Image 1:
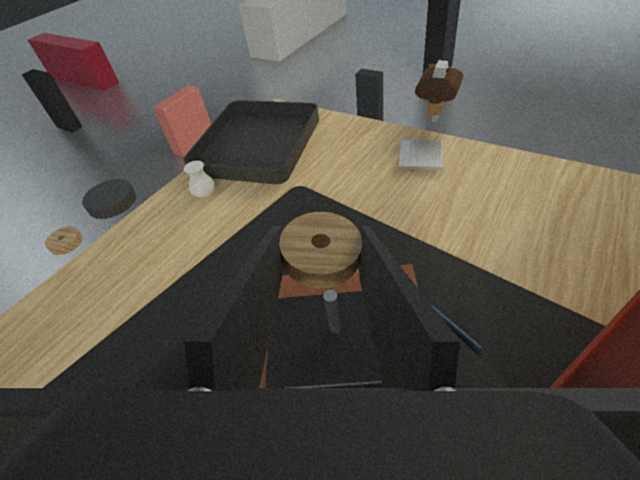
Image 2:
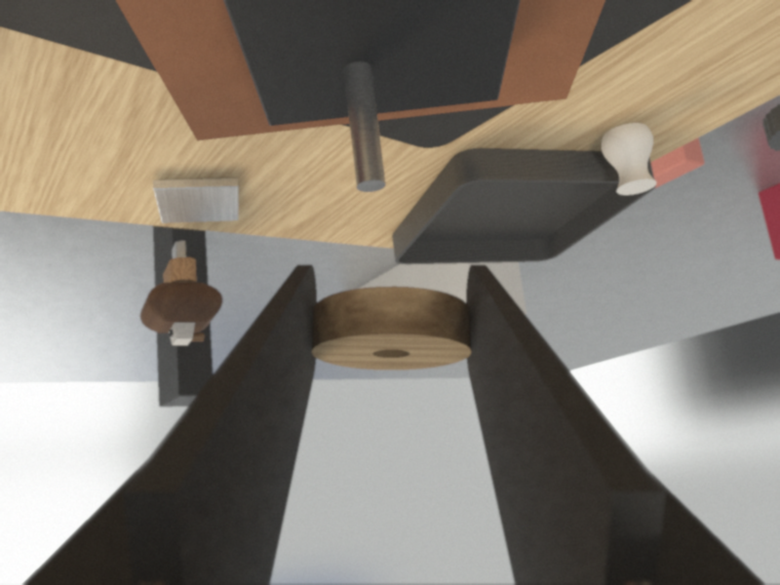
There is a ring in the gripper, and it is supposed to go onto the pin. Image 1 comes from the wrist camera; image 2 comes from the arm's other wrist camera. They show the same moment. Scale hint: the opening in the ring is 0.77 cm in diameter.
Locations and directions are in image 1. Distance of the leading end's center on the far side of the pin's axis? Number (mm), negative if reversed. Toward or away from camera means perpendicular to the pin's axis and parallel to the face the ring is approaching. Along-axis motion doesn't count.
0

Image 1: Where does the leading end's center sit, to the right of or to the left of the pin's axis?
left

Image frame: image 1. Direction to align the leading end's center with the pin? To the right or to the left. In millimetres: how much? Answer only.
right, 1 mm

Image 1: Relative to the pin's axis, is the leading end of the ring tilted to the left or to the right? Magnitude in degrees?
left, 6 deg

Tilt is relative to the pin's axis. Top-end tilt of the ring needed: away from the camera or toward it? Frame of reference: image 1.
The top end needs tilting 3° away from the camera.
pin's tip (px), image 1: (330,295)
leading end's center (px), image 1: (320,255)
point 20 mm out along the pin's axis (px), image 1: (325,268)
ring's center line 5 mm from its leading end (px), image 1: (320,248)
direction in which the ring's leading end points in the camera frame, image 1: [0.00, 0.66, 0.75]
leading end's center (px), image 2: (391,310)
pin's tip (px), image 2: (371,186)
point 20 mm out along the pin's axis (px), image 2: (381,273)
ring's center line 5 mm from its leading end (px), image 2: (391,333)
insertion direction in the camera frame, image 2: [-0.11, -0.96, 0.26]
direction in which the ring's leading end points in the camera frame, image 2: [0.00, -0.95, 0.30]
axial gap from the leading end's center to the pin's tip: 28 mm
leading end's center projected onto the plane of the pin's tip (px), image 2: (376,186)
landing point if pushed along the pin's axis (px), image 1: (327,295)
